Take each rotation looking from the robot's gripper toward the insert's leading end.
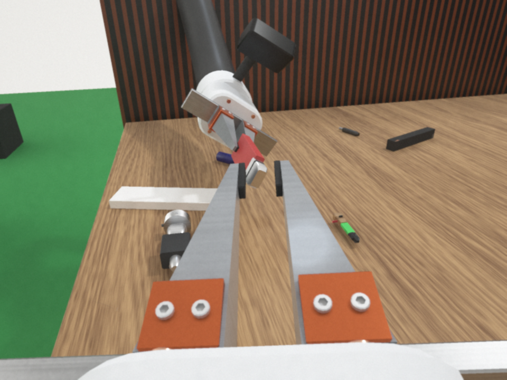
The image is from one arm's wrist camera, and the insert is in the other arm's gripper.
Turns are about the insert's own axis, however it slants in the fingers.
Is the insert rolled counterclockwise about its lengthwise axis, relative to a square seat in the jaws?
no
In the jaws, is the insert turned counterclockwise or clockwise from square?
clockwise
